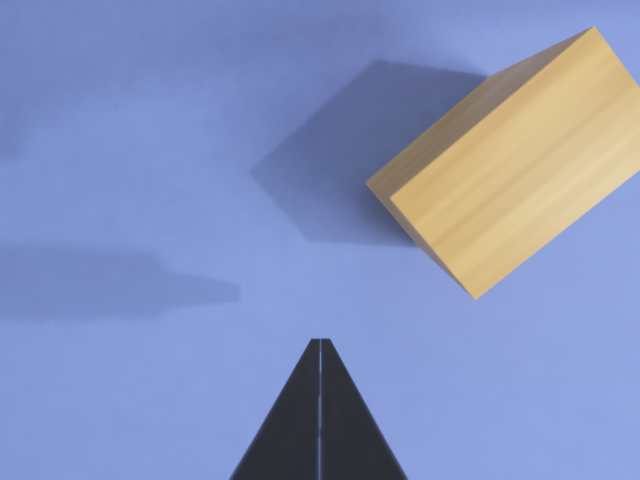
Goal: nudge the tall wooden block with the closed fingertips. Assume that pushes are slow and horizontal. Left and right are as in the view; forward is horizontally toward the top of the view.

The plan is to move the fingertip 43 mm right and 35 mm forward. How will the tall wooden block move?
It slides, and turns counterclockwise by about 10° (seen from above).

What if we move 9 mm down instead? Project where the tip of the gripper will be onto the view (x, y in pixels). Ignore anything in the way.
(320, 337)
